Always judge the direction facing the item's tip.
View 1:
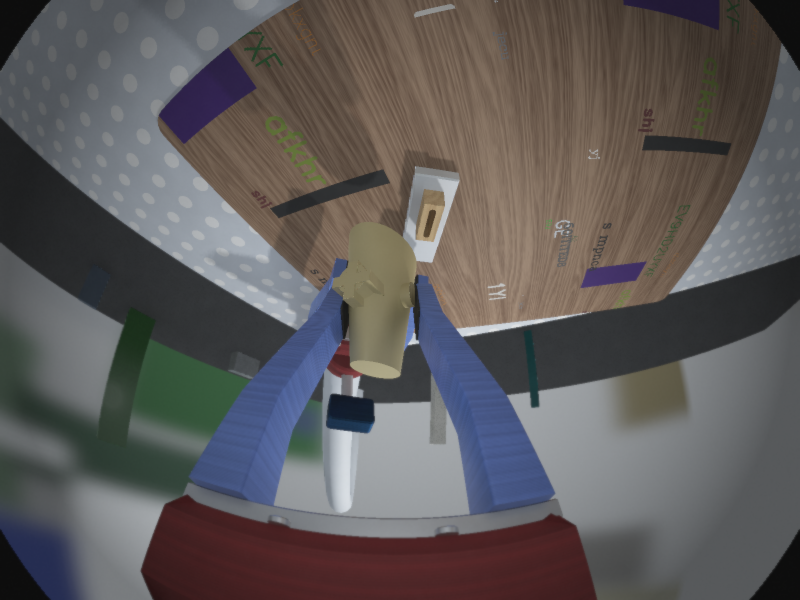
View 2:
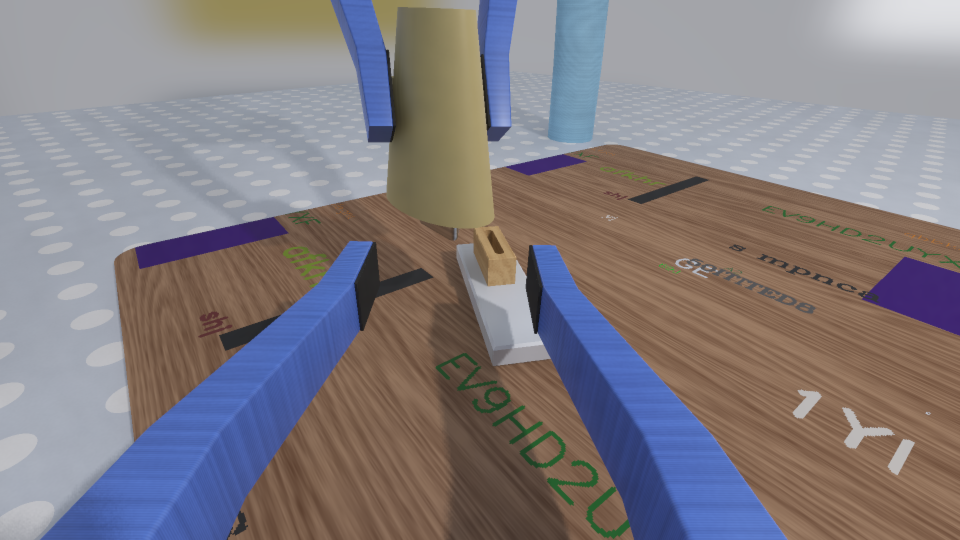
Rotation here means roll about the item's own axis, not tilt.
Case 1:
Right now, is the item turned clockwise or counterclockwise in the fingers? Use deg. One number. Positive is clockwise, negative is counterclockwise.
24

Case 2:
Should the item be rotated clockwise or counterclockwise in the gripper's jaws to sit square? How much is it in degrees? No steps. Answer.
24 deg counterclockwise
